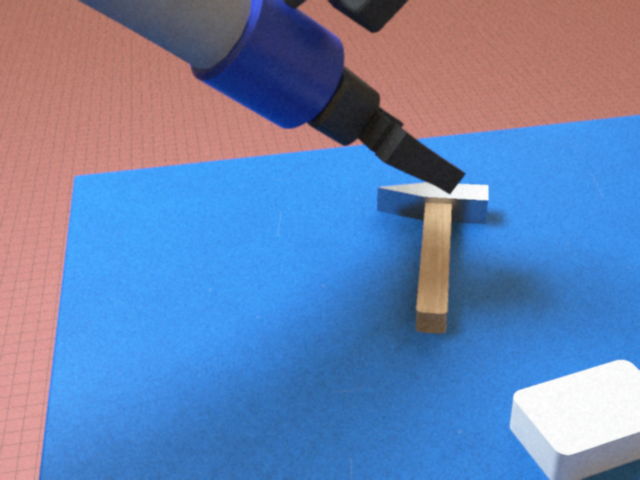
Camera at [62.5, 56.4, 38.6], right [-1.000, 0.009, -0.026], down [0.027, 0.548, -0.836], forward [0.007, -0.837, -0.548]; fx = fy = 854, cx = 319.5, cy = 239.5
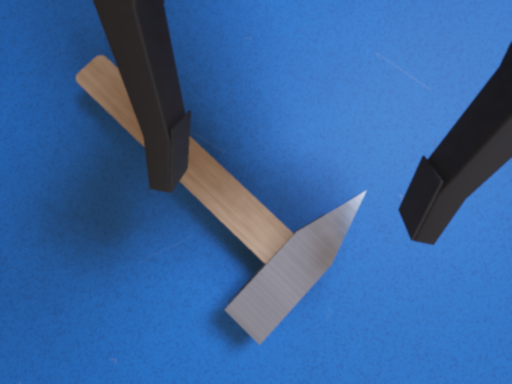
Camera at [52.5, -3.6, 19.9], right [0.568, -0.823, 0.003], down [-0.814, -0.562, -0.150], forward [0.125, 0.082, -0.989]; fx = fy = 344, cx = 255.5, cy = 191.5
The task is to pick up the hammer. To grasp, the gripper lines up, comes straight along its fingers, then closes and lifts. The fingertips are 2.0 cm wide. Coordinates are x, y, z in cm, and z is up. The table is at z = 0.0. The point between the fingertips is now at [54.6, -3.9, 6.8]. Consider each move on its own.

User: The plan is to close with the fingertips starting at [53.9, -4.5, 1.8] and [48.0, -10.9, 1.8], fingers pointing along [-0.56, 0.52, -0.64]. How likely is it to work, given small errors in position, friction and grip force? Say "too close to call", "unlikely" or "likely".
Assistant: unlikely

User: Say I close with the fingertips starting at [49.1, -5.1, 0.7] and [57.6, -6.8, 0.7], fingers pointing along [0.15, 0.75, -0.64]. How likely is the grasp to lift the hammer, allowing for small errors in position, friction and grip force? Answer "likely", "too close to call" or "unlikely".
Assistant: unlikely

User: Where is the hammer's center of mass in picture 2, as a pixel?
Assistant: [280, 257]

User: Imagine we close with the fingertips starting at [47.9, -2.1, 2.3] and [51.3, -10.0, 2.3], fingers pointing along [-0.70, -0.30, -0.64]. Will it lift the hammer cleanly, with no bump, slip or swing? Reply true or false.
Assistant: false

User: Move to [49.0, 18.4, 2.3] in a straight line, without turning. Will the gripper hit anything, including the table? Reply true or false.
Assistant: true

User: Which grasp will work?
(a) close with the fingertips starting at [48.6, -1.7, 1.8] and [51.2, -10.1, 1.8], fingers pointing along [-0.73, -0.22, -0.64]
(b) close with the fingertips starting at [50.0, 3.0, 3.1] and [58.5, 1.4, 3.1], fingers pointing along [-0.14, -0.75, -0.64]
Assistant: (a)

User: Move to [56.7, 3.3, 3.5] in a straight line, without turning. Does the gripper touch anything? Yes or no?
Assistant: No

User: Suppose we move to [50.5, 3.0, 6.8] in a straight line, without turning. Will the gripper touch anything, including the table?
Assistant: No
